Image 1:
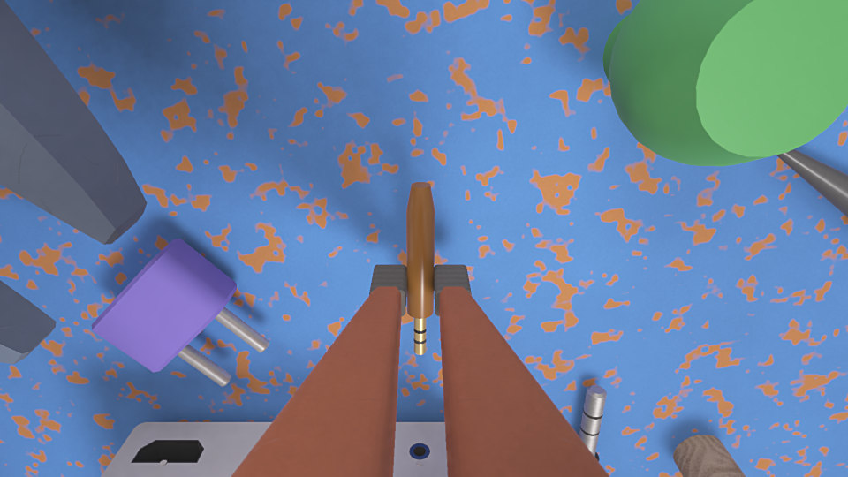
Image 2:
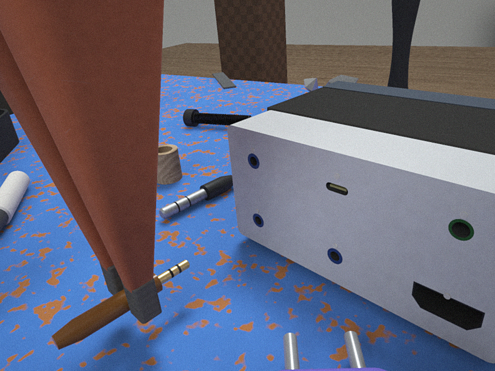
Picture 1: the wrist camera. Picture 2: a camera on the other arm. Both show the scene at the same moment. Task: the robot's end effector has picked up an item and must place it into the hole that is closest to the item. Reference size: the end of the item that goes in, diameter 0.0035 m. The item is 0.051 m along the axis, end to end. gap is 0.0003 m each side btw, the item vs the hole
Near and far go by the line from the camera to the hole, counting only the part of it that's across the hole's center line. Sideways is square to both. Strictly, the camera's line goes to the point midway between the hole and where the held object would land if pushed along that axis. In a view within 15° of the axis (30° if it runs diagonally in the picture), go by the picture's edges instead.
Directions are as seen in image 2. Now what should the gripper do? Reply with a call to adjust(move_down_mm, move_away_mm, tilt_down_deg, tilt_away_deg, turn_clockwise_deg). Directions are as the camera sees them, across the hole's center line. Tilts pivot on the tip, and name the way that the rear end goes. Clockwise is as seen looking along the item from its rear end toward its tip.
adjust(0.0, -0.2, 0, 0, 0)
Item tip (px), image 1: (420, 352)
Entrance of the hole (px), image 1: (419, 451)
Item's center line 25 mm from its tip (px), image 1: (420, 276)
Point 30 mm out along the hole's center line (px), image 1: (419, 376)
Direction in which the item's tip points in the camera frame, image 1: [0.00, 0.91, 0.41]
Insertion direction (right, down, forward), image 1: [0.00, 0.91, 0.42]
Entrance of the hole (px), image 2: (258, 220)
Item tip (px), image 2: (187, 263)
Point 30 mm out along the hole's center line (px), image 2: (205, 252)
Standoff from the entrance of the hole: 38.8 mm
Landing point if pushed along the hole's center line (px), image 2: (258, 220)
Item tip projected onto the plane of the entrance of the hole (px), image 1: (420, 451)
